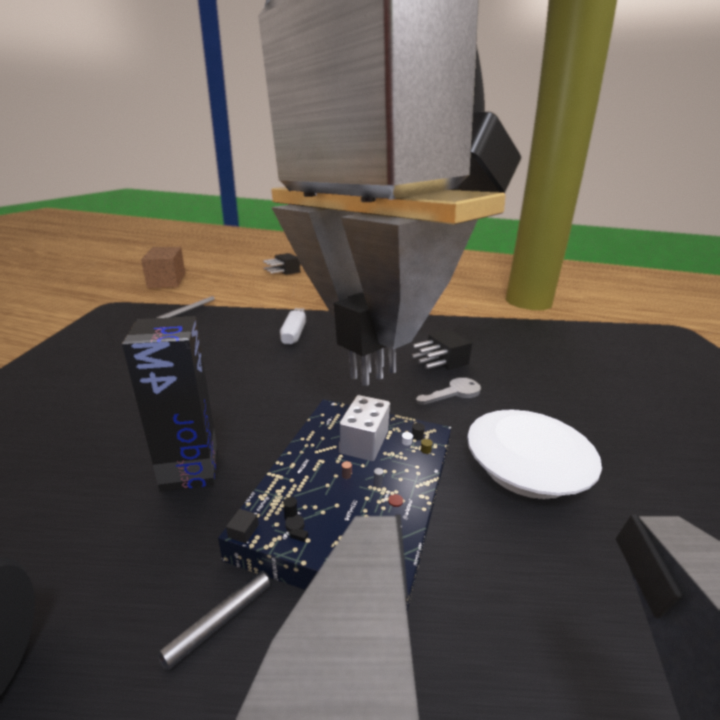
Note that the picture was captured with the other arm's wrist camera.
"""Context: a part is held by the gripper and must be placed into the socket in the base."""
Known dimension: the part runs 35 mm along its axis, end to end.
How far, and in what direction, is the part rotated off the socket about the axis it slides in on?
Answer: 31.7 degrees clockwise
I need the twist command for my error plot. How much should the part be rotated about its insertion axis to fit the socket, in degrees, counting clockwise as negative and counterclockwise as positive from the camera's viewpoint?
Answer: 31.7°
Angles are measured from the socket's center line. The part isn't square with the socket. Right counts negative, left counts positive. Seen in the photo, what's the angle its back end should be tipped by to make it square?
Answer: -4.6°
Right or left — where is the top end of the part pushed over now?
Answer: It is pushed over to the left.
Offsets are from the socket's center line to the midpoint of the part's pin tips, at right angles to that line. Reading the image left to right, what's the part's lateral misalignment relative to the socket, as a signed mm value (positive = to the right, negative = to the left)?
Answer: +2.7 mm
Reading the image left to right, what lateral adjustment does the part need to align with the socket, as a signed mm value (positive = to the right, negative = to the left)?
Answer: -2.7 mm
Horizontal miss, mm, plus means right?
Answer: 2.7 mm
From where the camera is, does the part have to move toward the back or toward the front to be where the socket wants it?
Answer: front
